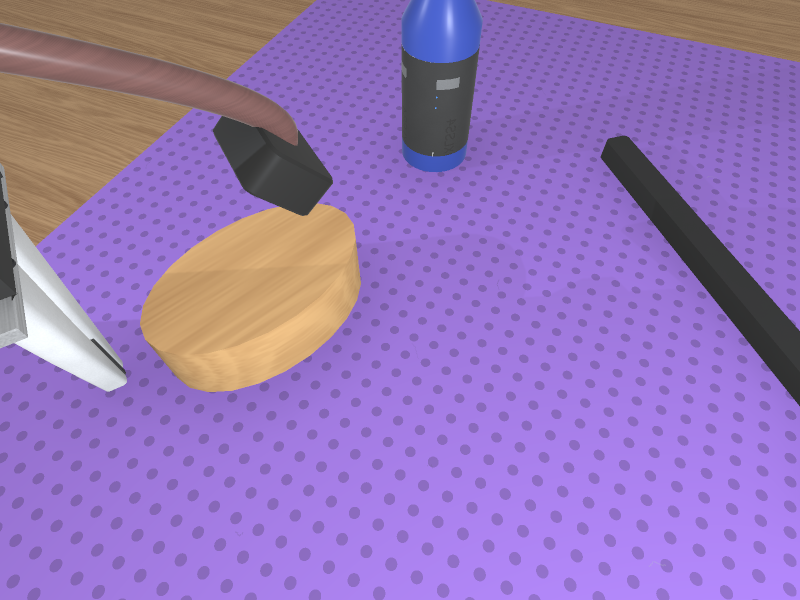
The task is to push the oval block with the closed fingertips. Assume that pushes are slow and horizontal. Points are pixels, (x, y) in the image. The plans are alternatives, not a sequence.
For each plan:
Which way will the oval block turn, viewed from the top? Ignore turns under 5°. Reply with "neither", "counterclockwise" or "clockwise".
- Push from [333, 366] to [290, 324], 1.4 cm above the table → neither
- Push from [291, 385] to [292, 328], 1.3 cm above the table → counterclockwise
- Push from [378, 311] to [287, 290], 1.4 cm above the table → counterclockwise
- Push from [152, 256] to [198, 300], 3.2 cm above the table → counterclockwise
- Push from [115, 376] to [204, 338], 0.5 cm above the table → neither
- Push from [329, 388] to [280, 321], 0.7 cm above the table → neither
